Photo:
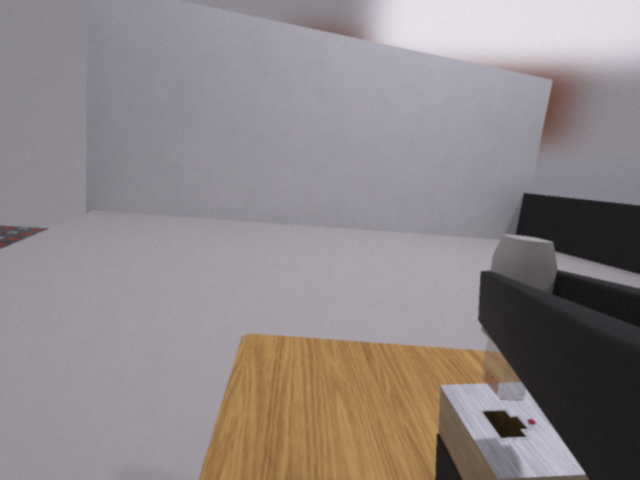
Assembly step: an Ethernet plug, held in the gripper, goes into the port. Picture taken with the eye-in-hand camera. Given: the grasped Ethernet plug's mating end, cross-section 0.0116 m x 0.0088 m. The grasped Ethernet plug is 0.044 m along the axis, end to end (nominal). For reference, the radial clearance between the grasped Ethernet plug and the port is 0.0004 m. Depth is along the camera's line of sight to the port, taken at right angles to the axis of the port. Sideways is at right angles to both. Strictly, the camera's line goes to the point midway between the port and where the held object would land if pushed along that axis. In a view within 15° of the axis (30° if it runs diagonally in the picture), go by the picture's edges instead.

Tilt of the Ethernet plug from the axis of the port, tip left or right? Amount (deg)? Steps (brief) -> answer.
Tip at (501, 389)
30 mm back along its center line: (518, 288)
If it were straight, that would be at (507, 288)
The difference has a component of 11.0 px right
At about 4.1 px/mm, that's 11.0 / 4.1 = 2.7 mm
Its tail end leans asin(2.7 / 30) = 5° that way, so its tip points left
Final answer: 5° left
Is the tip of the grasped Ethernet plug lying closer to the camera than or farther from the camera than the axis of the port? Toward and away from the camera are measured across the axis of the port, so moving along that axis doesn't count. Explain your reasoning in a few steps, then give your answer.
Tip at (501, 389), port at (503, 423)
Gap along the axis ≈ 12.9 mm
Pushed straight in, it lands at (498, 430)
Its miss has a component of 7.5 px closer to the camera
Scale that way ≈ 2.0 px/mm
Offset = 7.5 / 2.0 = 3.8 mm
Final answer: Closer
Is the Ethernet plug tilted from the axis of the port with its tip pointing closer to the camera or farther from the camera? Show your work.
If it were straight, the Ethernet plug would be seen about 61° from end-on
It's seen about 66° from end-on
Its tail end leans 66 - 61 = 5° farther from the camera, so its tip points closer to the camera
Final answer: Closer
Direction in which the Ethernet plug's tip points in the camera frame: [-0.09, 0.98, 0.15]
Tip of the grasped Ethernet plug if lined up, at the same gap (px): (505, 384)
